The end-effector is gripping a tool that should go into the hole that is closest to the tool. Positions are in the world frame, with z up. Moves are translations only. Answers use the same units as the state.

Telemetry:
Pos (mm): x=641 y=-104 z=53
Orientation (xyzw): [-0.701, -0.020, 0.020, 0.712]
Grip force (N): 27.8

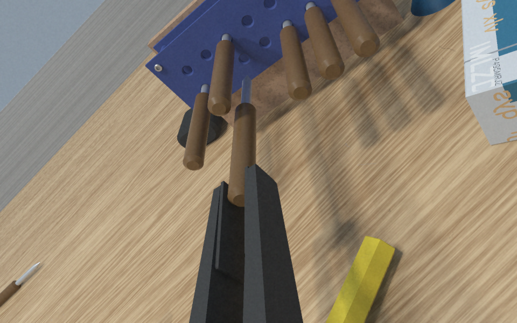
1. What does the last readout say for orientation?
[-0.701, -0.020, 0.020, 0.712]
